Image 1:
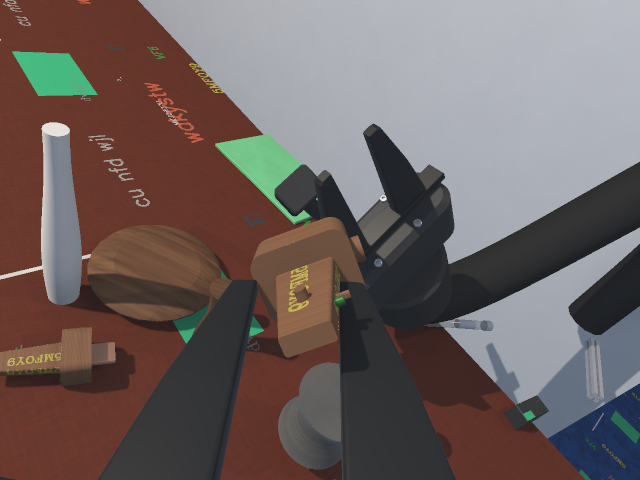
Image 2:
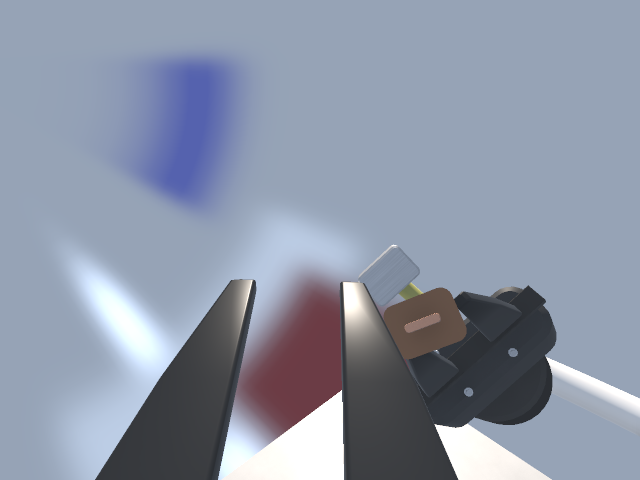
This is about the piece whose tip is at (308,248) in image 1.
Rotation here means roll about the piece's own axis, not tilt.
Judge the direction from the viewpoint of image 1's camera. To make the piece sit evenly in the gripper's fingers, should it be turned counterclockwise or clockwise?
clockwise
